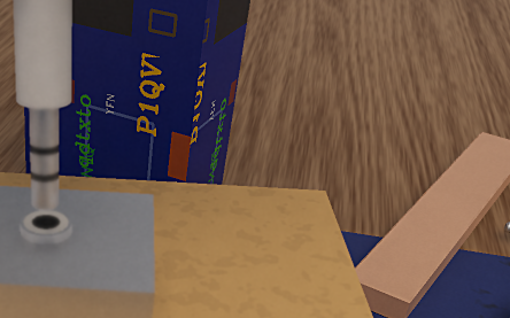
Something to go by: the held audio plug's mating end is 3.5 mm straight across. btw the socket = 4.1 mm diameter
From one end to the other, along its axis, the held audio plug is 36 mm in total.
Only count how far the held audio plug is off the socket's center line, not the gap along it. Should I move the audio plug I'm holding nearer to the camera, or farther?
I should move it farther.
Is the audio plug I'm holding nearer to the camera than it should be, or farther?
It's nearer than it should be.
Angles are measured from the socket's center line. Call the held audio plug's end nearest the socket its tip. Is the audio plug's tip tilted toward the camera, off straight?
Yes.
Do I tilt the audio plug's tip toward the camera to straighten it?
No.
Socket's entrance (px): (45,222)
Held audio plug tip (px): (45,207)
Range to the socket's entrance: 11.1 cm
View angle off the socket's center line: 58°
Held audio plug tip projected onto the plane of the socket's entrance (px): (45,255)
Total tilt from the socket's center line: 6°
